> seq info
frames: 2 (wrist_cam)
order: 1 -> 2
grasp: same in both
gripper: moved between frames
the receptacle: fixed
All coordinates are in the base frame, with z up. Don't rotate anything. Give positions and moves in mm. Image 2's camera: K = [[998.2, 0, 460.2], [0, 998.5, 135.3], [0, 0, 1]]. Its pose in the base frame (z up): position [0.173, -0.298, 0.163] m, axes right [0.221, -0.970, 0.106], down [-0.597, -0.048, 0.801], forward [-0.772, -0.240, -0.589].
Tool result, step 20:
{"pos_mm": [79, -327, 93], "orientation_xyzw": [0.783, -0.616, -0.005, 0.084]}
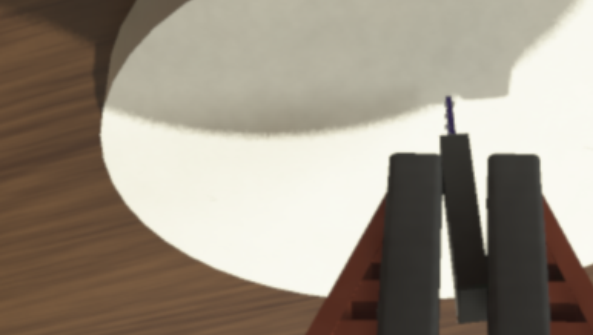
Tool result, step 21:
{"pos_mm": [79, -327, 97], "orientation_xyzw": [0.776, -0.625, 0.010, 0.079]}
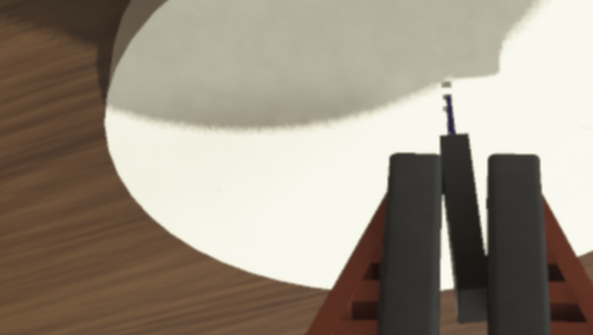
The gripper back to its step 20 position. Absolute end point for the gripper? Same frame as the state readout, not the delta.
[79, -327, 93]
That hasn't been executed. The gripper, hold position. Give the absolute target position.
[79, -327, 97]
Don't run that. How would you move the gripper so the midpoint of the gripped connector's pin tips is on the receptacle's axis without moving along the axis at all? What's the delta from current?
[-5, -1, 0]
